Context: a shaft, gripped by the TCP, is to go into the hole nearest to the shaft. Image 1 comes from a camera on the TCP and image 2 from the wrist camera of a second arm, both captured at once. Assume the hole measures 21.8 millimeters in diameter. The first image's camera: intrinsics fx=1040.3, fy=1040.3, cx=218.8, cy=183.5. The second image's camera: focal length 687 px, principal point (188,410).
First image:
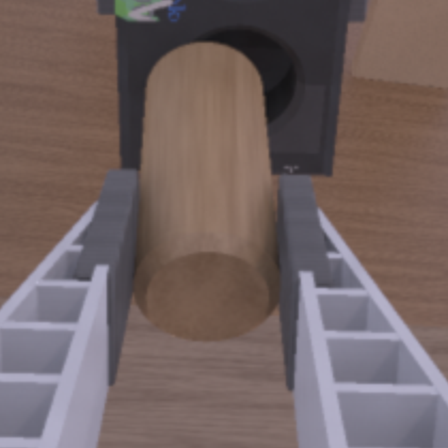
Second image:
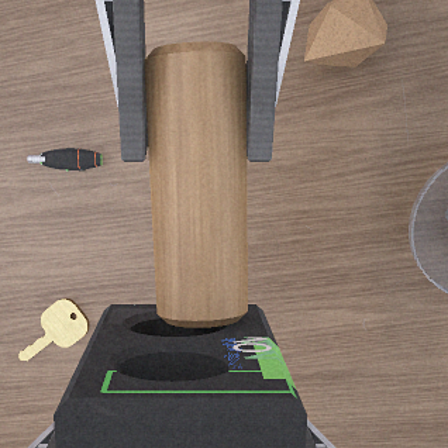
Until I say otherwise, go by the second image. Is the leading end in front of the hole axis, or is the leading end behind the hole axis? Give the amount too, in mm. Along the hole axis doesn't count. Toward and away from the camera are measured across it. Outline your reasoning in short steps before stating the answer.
The second image: leading end at (202,319), hole at (175,322)
The first image: leading end at (204,88), hole at (238,86)
Let g be the gap along the axis, d the offset away from the second image's camera, and s the offset to the right in the second image
s ≈ 6.3 mm
In the second image it looks 0.7 mm out along the axis: 0.97 g + 0.25 d - 0.01 s = 0.7
In the first image it looks 0.4 mm out along the axis: 0.48 g + 0.87 d - 0.03 s = 0.4
Solving: g = 0.7 mm, d = 0.3 mm
Answer: Behind, 0.3 mm
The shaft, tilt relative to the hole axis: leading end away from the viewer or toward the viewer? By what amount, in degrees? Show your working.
If it were straight, the shaft would be seen about 76° from end-on
It's seen about 78° from end-on
Its back end leans 78 - 76 = 2° away from the viewer, so its leading end points toward the viewer
Answer: Toward, 2°
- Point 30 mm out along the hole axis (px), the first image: (238,175)
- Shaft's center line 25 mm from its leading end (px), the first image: (205,166)
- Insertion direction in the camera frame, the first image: [0.02, -0.56, 0.83]
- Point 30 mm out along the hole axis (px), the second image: (174,189)
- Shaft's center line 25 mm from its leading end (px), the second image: (199,209)
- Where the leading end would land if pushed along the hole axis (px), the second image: (202,322)
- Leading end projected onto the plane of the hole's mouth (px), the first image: (204,86)
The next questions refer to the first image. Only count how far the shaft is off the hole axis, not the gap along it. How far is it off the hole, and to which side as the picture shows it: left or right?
6.3 mm to the left
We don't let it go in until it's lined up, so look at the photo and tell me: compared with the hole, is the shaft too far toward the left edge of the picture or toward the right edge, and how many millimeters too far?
Toward the left edge, 6.3 mm
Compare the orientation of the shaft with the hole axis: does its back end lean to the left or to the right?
Right
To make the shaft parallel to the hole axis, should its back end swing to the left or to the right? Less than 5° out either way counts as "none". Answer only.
none
